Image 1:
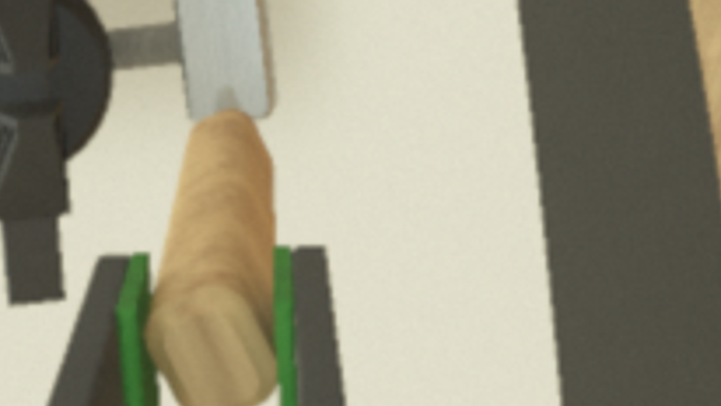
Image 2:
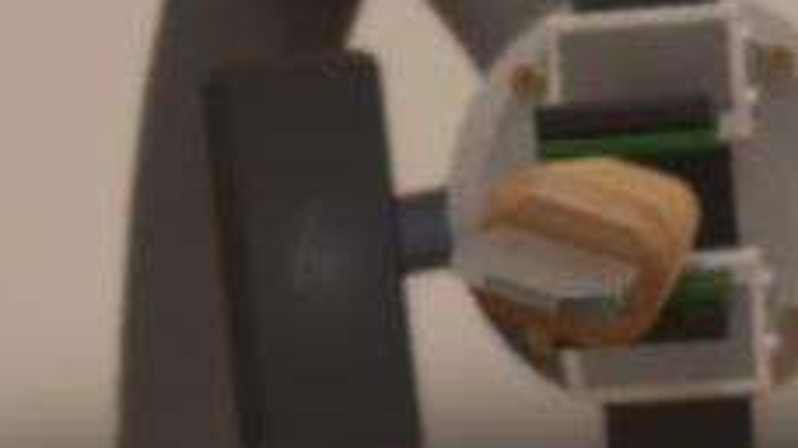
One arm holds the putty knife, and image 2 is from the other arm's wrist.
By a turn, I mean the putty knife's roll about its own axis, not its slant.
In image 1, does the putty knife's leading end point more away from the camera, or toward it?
Away

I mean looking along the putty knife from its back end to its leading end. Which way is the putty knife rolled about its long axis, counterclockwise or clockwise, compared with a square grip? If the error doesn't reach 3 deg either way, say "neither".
Counterclockwise
